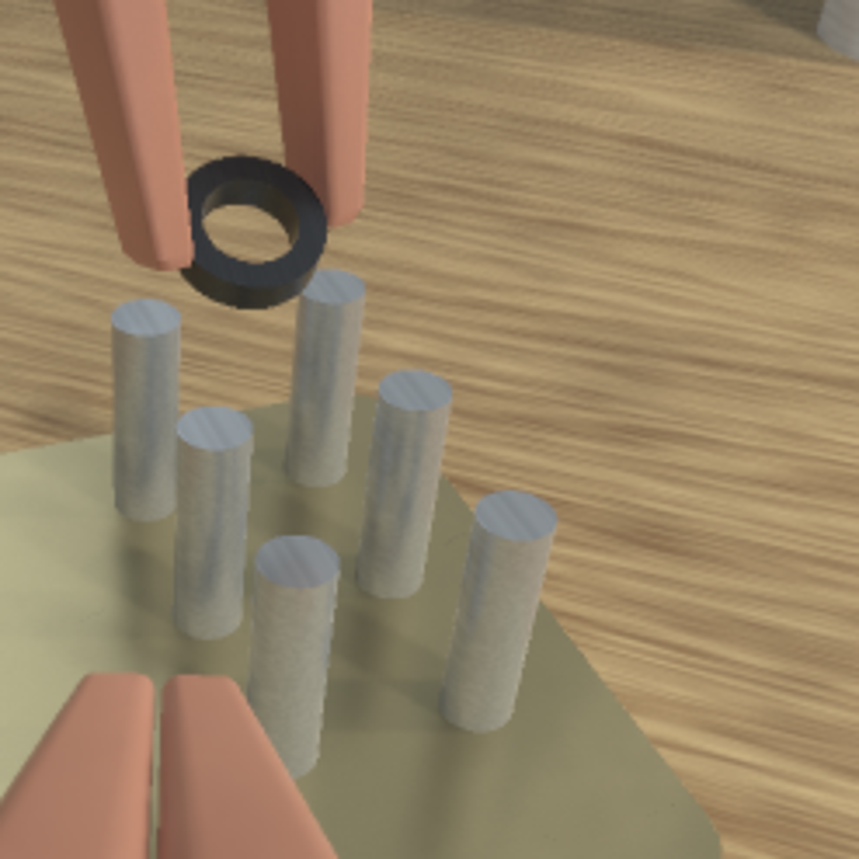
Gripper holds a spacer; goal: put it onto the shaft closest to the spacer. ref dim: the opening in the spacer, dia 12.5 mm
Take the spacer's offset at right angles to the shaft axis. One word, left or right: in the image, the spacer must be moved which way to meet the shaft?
left
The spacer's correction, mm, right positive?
-2.8 mm
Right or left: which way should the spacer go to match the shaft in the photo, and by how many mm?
Left, 2.8 mm
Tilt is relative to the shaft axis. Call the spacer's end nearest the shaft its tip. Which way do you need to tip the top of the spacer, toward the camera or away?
away
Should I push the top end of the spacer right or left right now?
Left
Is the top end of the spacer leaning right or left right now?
Right
